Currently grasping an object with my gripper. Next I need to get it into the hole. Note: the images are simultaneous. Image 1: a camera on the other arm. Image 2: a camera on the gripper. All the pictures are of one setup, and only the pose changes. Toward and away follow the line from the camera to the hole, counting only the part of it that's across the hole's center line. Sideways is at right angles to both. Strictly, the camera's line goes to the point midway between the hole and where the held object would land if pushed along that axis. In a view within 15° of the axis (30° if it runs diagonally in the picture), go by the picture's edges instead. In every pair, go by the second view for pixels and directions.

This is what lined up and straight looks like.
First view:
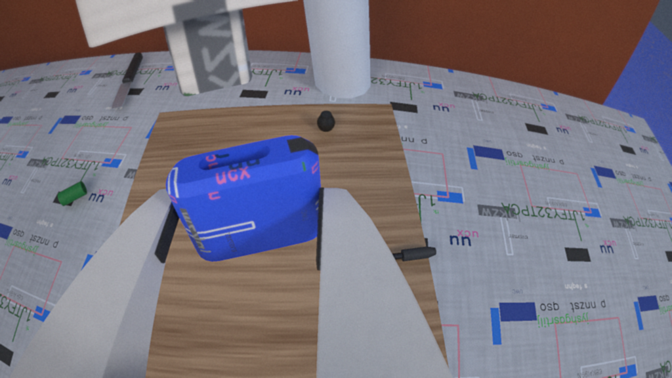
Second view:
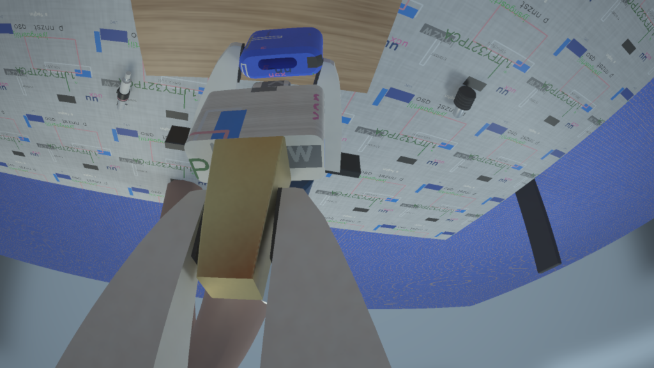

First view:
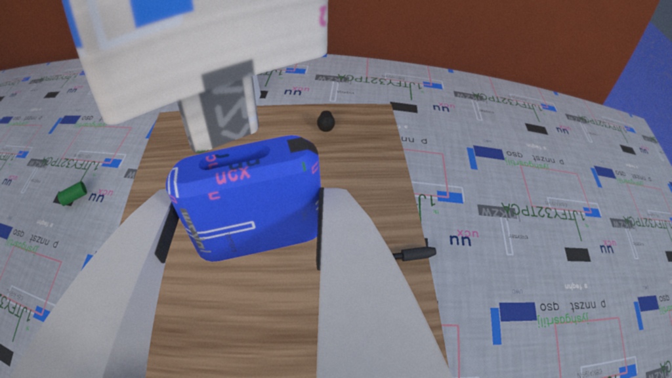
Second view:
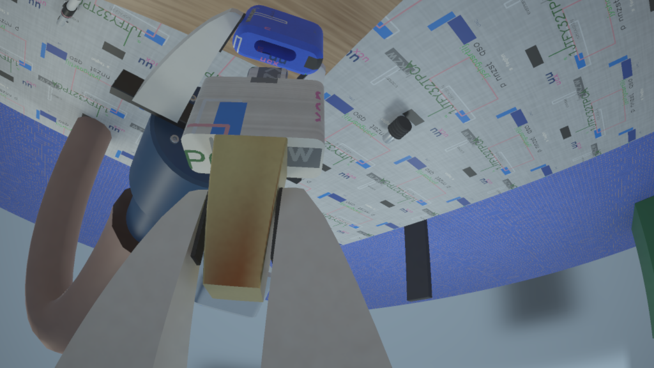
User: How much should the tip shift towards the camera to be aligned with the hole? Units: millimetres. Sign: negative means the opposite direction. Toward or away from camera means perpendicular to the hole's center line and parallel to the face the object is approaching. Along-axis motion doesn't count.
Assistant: +4.7
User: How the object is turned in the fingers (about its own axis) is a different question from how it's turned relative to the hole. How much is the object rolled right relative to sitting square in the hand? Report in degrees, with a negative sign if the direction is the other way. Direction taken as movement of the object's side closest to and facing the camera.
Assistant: +8
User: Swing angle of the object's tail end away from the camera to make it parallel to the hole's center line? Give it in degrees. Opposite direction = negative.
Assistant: -4
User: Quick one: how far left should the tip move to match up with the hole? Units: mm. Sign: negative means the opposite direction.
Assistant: -0.5
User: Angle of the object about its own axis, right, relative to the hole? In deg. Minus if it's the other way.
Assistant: -17

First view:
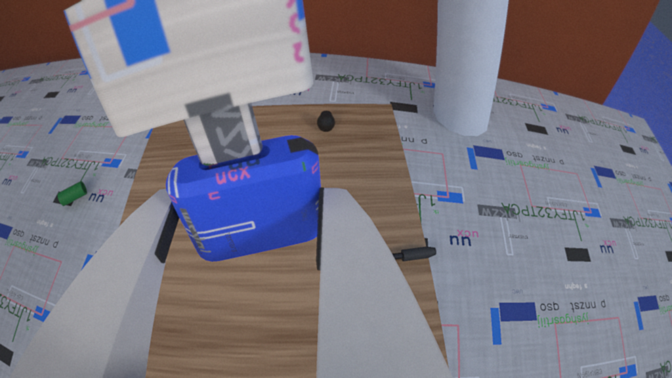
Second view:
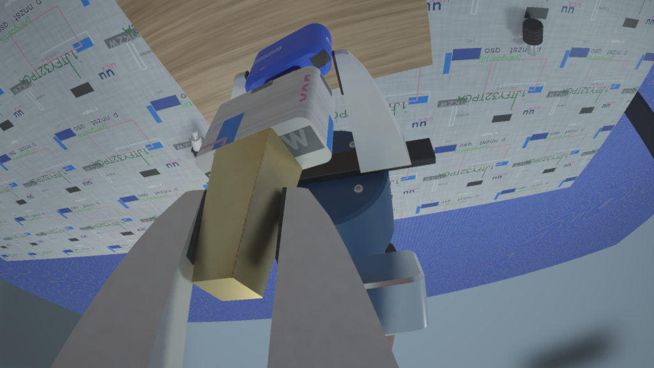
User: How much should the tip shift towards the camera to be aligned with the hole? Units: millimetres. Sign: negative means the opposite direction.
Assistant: +0.3
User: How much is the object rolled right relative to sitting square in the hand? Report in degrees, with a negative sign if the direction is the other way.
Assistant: -24
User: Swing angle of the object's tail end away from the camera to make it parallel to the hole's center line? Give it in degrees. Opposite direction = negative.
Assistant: -2
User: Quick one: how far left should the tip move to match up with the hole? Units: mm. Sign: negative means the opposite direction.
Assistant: -0.3
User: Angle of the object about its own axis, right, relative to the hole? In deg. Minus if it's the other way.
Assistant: +3

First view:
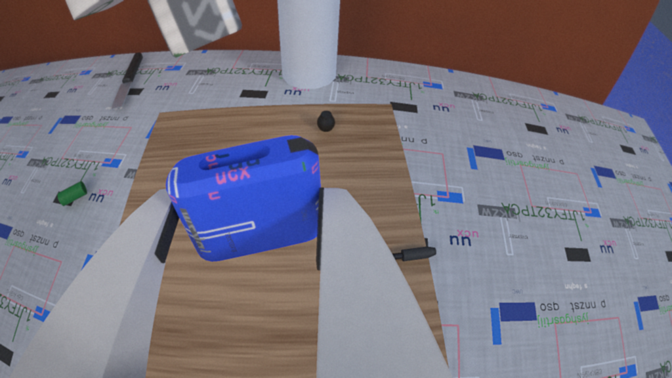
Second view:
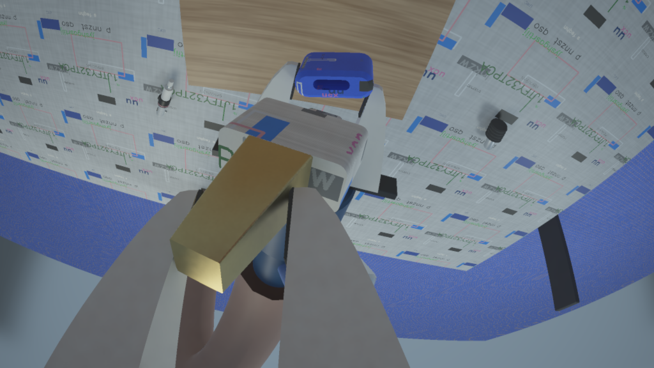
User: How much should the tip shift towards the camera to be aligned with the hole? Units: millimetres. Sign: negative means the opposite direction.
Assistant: 0.0
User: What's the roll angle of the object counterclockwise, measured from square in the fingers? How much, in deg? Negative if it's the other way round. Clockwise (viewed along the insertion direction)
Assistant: -12
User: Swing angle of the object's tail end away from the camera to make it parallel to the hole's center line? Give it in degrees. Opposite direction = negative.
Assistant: +6
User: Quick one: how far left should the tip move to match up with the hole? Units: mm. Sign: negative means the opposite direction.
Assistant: 0.0
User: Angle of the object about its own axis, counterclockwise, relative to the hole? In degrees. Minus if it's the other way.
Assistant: -10

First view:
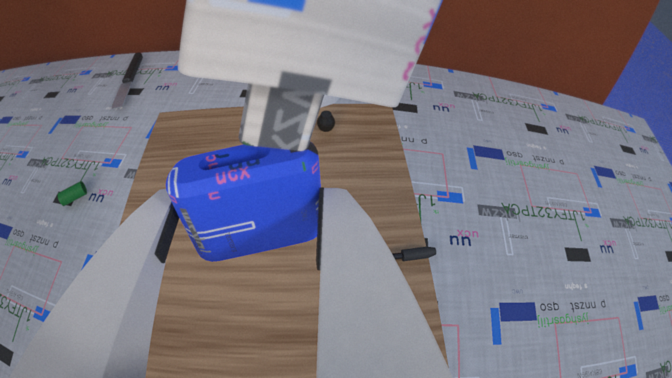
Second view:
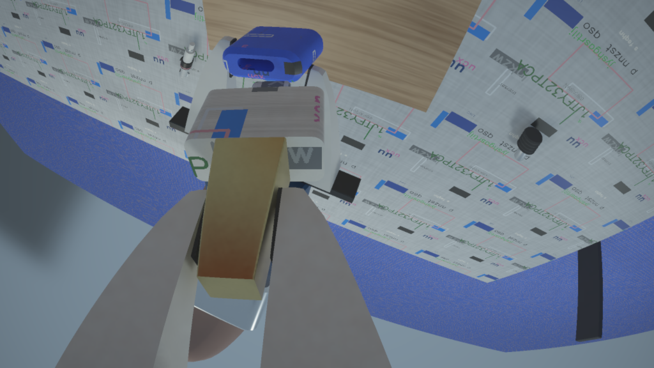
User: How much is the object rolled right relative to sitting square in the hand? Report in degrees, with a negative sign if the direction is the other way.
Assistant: +2
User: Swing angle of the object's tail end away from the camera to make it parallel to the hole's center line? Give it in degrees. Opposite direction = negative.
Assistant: +14
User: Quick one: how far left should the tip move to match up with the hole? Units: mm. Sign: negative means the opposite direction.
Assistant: +10.4
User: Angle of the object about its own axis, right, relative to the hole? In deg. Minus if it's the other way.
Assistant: +2

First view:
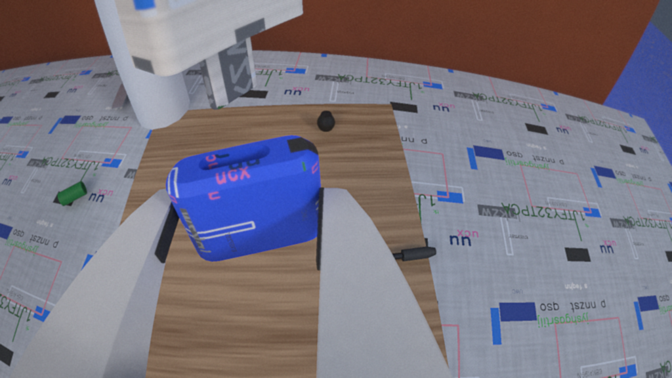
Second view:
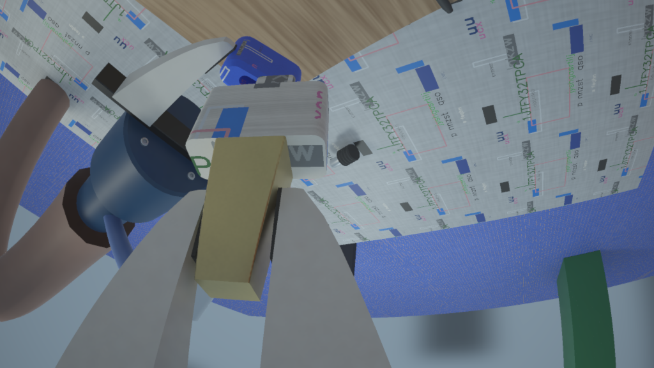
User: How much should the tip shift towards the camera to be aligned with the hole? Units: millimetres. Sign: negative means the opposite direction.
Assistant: -12.3
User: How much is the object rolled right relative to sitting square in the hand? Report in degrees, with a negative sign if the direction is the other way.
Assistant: -1
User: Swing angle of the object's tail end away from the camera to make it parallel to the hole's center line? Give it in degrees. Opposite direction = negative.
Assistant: -2
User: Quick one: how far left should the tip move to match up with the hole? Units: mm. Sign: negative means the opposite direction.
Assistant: +6.6
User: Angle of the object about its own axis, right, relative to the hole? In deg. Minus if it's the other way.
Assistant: -40
